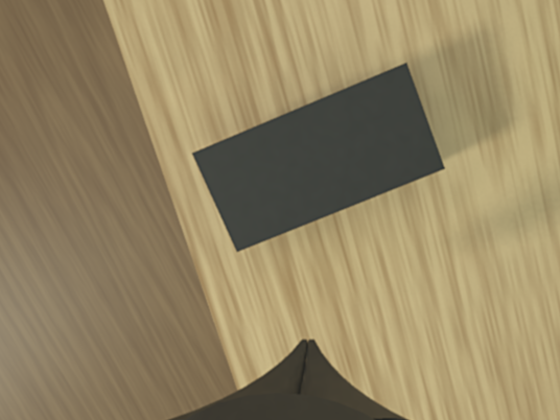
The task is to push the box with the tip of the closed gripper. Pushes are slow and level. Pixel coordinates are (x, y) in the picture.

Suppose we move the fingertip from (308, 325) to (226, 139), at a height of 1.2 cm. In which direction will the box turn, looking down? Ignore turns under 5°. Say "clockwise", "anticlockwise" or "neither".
clockwise

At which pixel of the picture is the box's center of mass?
(319, 160)

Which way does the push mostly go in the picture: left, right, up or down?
up
